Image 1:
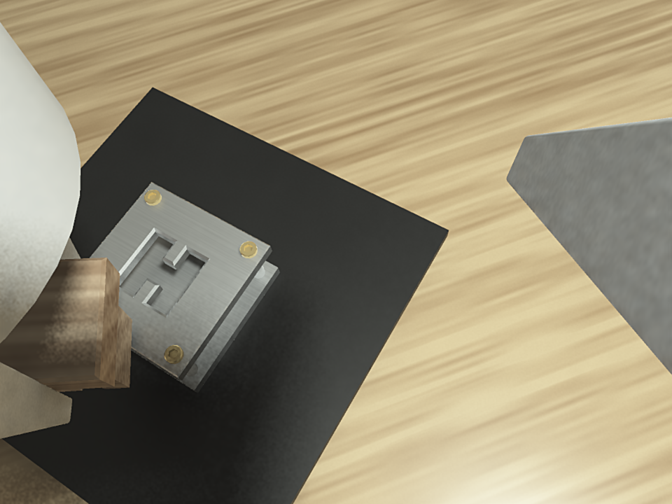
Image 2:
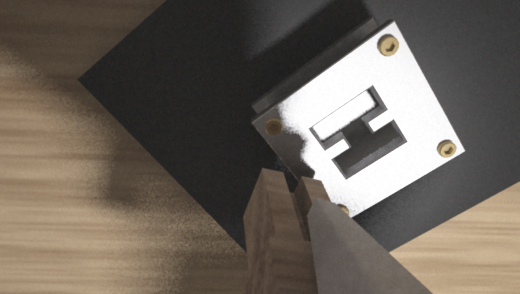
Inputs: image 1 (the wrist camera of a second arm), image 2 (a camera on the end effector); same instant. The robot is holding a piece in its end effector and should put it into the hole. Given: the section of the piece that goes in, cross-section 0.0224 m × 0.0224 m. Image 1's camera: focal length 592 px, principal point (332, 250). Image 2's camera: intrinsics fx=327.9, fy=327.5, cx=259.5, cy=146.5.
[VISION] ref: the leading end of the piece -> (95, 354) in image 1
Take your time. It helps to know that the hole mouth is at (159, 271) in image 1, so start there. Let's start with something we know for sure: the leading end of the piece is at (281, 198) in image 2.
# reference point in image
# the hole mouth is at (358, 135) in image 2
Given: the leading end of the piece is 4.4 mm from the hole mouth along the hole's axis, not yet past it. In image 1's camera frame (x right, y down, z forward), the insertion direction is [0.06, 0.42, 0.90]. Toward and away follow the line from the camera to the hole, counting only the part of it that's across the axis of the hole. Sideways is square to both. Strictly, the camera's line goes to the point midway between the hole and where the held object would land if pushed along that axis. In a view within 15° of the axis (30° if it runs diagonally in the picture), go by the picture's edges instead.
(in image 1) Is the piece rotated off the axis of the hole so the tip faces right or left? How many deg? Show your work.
Tip at (95, 354)
50 mm back along its center line: (38, 319)
If it were straight, that would be at (12, 302)
The difference has a component of 28.1 px right
At about 3.88 px/mm, that's 28.1 / 3.88 = 7.2 mm
Its back end leans asin(7.2 / 50) = 8° that way, so its tip points left
Answer: 8° left
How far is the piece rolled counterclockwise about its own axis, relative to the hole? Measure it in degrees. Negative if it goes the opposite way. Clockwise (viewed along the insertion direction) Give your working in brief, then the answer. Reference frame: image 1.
Across its tip, its midline runs from (93, 389) to (97, 321)
Matched to the hole, that would run from (73, 384) to (117, 326)
So it's rolled about 35° counterclockwise
Answer: 35
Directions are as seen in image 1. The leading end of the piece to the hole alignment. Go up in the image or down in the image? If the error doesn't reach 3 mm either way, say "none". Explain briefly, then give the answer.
Tip at (95, 354), hole at (159, 271)
Gap along the axis ≈ 4.4 mm
Pushed straight in, it lands at (101, 358)
Its miss has a component of 87.2 px down in the image
Scale that way ≈ 2.79 px/mm
Offset = 87.2 / 2.79 = 31.3 mm
Answer: up
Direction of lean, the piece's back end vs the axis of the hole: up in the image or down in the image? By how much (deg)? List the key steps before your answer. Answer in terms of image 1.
Tip at (95, 354)
50 mm back along its center line: (38, 319)
If it were straight, that would be at (12, 302)
The difference has a component of 16.9 px down in the image
At about 3.89 px/mm, that's 16.9 / 3.89 = 4.3 mm
Its back end leans asin(4.3 / 50) = 5° that way, so its tip points up in the image
Answer: 5° down
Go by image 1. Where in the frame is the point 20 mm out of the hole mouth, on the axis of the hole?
(140, 247)
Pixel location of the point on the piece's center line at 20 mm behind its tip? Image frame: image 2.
(292, 240)
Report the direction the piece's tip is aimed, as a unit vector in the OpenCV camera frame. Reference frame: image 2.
[-0.12, -0.51, 0.85]
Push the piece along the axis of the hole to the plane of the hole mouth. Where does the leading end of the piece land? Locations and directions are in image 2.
(280, 192)
